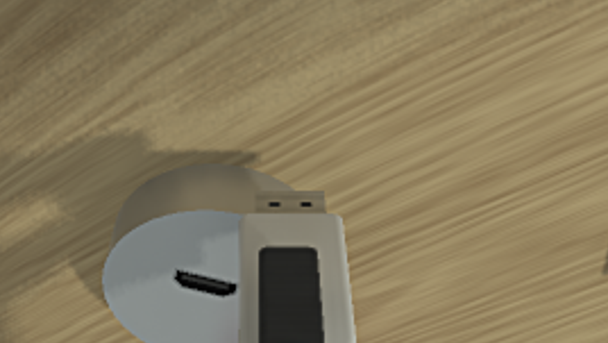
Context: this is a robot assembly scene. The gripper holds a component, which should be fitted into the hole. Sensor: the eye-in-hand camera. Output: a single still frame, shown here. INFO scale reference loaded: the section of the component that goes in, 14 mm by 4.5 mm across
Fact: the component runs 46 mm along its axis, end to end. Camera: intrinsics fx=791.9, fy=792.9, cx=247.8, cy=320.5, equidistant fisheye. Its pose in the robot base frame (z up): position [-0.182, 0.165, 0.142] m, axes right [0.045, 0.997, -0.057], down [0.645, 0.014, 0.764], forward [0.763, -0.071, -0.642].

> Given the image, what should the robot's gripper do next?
Tilt the component's rear end 3 degrees left, pivoting on its tip. Turn it 16 degrees clockwise, as seen from its rear end. Shift the component 16.7 mm left and 31.5 mm away from the camera. Then slide it straight in.
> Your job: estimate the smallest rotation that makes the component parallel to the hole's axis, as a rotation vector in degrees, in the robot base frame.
[3, -1, 0]
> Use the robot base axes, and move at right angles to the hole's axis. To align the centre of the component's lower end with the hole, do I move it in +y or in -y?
-y
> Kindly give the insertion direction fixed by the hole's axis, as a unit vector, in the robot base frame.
[0.00, 0.00, -1.00]
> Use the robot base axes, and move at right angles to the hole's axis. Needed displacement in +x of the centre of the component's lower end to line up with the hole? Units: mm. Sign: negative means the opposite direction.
29.4
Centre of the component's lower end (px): (289, 198)
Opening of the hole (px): (205, 284)
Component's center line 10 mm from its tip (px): (290, 232)
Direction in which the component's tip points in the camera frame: [0.00, -0.77, 0.63]
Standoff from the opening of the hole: 3.0 mm
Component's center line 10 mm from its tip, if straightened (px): (288, 232)
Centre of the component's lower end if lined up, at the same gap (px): (203, 294)
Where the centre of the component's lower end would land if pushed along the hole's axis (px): (289, 189)
